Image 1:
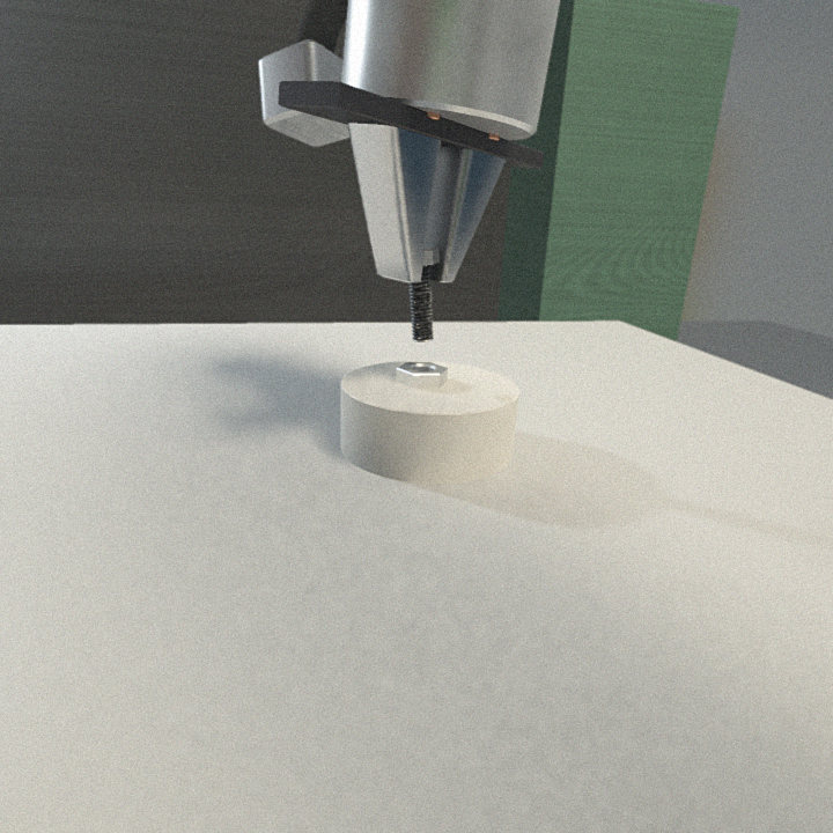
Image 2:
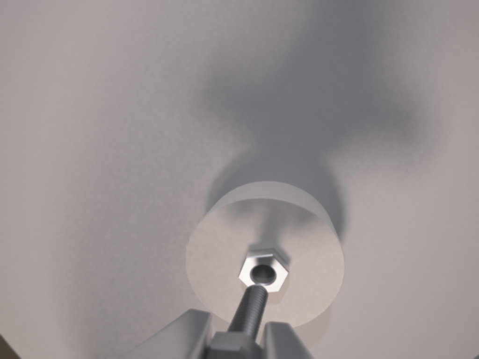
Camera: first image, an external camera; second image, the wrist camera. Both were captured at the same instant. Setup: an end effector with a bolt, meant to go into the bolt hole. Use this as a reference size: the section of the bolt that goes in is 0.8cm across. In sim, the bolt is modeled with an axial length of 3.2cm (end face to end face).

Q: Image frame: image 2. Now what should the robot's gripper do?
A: Tilt the bolt's rear end 4 deg to the right and 4 deg away from the viewer, pivoting on its tip. Move the bolt 0.9 mm to the right. Then slide it straight in.
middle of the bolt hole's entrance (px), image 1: (422, 367)
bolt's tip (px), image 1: (423, 339)
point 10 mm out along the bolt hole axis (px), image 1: (423, 340)
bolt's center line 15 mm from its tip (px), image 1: (420, 297)
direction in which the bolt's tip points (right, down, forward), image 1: [0.06, 0.93, 0.36]
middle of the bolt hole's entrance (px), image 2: (263, 275)
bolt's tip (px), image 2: (256, 293)
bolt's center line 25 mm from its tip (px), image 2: (237, 345)
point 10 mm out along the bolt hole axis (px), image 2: (260, 292)
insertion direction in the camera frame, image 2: [0.18, -0.22, 0.96]
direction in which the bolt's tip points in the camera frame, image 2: [0.25, -0.14, 0.96]
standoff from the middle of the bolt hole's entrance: 10.5 mm
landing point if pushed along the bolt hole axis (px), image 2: (260, 276)
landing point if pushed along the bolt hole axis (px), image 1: (421, 368)
